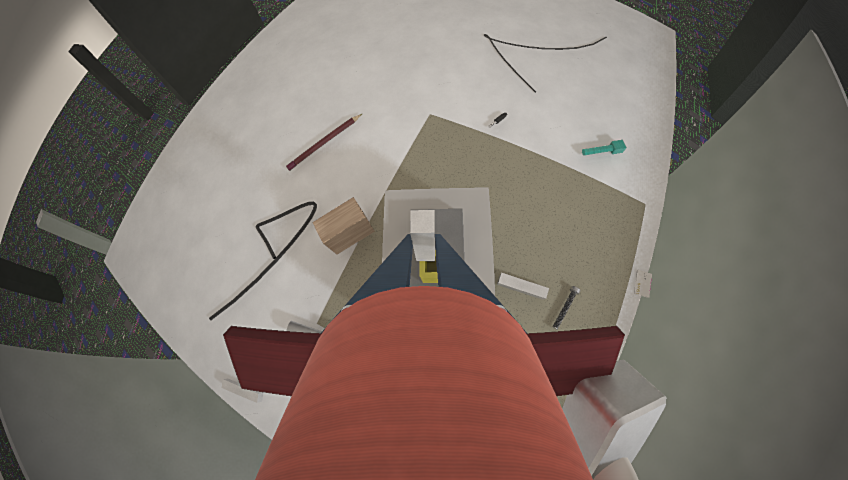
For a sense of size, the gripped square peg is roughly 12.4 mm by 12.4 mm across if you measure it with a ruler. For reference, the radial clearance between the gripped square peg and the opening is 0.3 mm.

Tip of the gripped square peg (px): (425, 251)
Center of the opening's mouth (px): (433, 263)
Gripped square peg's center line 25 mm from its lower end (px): (424, 240)
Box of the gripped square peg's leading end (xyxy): [416, 243, 434, 260]
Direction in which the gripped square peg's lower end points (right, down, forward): [0.03, 0.30, 0.95]
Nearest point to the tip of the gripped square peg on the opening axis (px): (431, 254)
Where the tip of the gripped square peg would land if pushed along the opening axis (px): (428, 261)
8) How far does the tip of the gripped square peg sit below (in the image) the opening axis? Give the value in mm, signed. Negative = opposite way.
-2.1
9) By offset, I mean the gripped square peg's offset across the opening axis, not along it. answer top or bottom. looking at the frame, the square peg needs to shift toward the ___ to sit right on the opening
bottom
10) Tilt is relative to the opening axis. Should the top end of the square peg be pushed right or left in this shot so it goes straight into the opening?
Left.
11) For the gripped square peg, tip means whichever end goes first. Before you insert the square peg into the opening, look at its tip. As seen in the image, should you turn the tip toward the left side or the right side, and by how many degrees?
The right side, 2 degrees
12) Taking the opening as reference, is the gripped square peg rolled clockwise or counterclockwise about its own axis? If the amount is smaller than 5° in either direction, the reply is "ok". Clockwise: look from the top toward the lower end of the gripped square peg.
ok
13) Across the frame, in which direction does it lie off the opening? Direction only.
left
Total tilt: 2°
